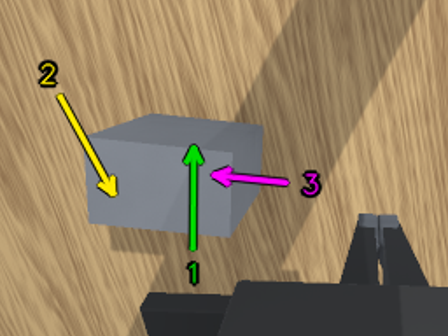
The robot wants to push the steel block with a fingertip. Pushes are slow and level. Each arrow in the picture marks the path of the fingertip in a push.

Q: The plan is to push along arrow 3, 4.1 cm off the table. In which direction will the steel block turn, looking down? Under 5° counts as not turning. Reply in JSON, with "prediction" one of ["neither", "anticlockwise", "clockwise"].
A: {"prediction": "neither"}
